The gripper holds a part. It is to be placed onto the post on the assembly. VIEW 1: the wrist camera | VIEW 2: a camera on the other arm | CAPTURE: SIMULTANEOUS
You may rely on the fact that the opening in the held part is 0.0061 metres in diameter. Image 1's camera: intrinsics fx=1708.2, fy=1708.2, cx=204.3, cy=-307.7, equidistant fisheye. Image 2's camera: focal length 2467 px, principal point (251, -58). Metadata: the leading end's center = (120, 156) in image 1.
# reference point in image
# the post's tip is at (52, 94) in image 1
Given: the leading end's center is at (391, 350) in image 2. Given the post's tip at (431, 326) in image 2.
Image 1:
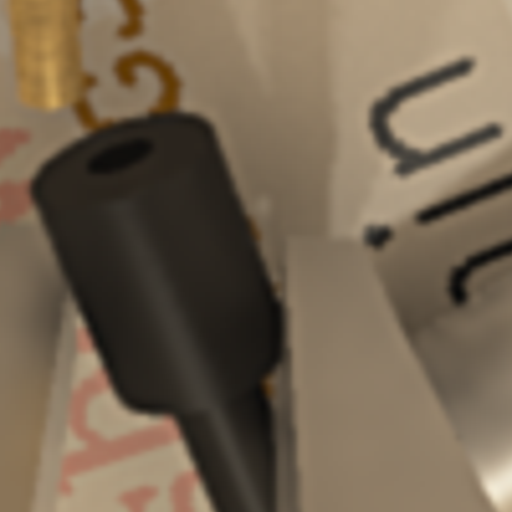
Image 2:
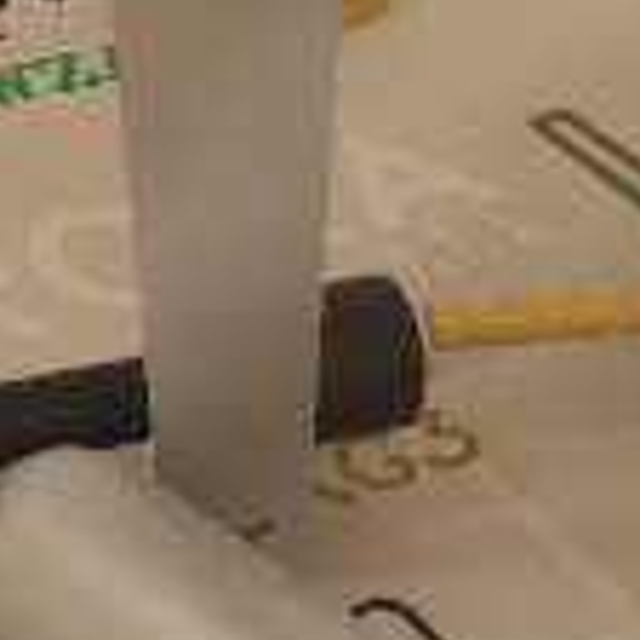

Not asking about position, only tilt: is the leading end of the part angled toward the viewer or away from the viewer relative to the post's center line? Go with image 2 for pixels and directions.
Away

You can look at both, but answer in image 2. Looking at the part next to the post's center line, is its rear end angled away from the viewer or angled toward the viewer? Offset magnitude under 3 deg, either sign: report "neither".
Toward

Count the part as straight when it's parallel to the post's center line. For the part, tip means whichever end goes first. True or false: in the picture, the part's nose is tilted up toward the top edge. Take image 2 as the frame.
True

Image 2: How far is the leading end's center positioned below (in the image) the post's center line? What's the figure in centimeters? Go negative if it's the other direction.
0.21

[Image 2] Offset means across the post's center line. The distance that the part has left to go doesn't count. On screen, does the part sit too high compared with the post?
No

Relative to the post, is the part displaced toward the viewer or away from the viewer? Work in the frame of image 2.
Toward the viewer
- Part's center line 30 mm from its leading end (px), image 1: (233, 437)
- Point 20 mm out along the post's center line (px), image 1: (74, 295)
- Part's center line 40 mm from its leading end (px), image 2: (38, 419)
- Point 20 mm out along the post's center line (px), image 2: (251, 341)
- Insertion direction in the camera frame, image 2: [0.99, -0.06, 0.14]
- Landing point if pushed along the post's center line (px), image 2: (442, 345)
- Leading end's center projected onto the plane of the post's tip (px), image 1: (114, 97)

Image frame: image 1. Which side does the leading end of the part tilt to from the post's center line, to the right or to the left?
Left

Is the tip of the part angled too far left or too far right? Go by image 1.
Too far left
